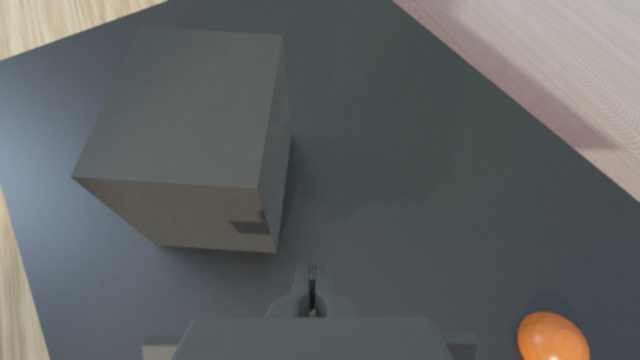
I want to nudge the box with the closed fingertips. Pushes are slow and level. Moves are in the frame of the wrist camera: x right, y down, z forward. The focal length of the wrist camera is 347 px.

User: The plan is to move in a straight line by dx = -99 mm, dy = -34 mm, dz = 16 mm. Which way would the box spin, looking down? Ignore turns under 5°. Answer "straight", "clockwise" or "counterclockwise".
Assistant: clockwise

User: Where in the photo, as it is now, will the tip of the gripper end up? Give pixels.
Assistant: (142, 214)

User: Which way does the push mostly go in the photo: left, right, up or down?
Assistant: left

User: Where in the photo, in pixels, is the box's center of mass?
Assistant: (213, 148)

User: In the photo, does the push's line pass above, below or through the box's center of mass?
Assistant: Below it

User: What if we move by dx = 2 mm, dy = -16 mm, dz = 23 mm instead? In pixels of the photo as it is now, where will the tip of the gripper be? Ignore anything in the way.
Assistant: (316, 242)

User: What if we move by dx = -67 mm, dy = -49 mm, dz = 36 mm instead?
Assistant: (208, 187)

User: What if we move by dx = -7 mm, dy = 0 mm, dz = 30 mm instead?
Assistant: (302, 267)

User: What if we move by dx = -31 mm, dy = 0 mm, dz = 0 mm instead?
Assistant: (253, 280)

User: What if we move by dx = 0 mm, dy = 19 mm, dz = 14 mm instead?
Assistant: (313, 306)
